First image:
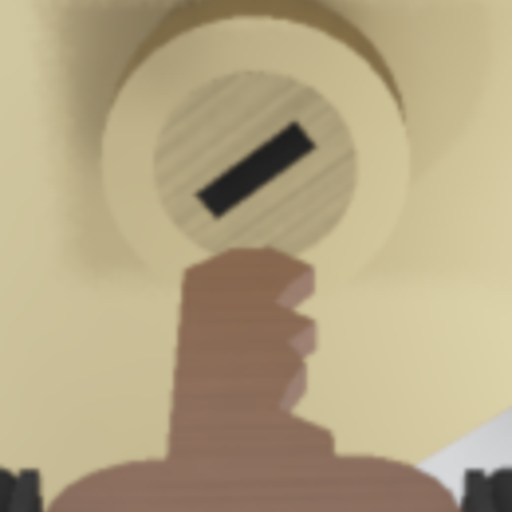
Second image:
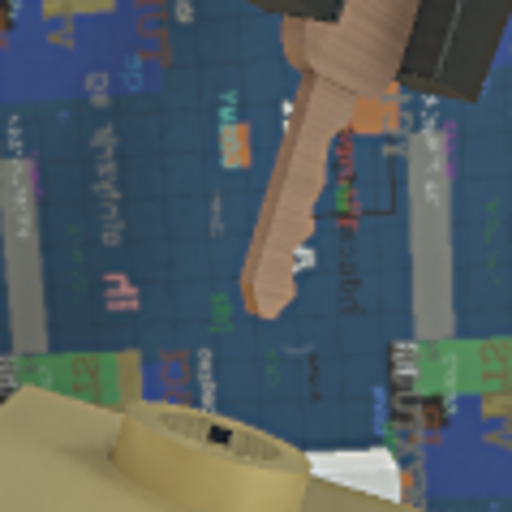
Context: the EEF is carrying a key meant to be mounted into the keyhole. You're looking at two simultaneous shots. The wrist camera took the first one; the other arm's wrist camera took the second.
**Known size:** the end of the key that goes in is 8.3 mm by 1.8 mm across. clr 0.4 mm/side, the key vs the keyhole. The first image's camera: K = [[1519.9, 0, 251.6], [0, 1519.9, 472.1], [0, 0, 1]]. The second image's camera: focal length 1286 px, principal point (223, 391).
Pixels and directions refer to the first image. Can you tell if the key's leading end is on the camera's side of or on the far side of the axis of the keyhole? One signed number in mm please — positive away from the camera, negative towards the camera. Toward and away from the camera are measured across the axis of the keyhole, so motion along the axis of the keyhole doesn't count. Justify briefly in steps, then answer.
The first image: tip at (252, 260), keyhole at (255, 170)
The second image: tip at (260, 315), keyhole at (219, 435)
Let g be the gap along the axis, d the offset away from the first image's camera, and s the offset to the right in the first image
s ≈ 0.1 mm
In the first image it looks 5.5 mm out along the axis: 0.39 g + 0.92 d = 5.5
In the second image it looks 13.6 mm out along the axis: 0.98 g - 0.13 d + 0.16 s = 13.6
Solving: g = 13.9 mm, d = 0.1 mm
=> +0.1

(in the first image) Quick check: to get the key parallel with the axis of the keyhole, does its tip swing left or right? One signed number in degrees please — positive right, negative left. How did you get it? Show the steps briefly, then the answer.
Tip at (252, 260)
20 mm back along its center line: (252, 424)
If it were straight, that would be at (242, 435)
The difference has a component of 9.2 px right
At about 19.5 px/mm, that's 9.2 / 19.5 = 0.5 mm
Its rear end leans asin(0.5 / 20) = 1° that way, so its tip points left
=> +1

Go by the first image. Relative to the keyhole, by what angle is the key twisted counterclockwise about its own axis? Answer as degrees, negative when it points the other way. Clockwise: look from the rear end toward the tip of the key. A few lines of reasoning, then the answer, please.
Across its tip, its midline runs from (232, 261) to (272, 260)
Matched to the keyhole, that would run from (236, 272) to (267, 249)
So it's rolled about 37° clockwise
=> -37

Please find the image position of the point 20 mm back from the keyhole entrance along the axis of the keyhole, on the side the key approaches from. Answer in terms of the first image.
(247, 306)

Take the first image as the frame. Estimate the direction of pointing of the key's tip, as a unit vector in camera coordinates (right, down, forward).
[0.00, -0.53, 0.84]

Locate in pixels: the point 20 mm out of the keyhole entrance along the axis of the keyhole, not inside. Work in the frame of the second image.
(276, 260)

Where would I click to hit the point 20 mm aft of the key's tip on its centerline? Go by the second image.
(315, 134)

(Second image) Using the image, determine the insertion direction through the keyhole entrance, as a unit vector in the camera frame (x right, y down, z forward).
[-0.30, 0.94, 0.17]

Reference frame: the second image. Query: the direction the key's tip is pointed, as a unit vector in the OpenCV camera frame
[-0.29, 0.95, 0.13]

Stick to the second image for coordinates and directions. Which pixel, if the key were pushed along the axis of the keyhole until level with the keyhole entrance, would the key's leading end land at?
(221, 435)

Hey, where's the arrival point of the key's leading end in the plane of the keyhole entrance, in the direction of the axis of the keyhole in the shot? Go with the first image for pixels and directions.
(257, 171)
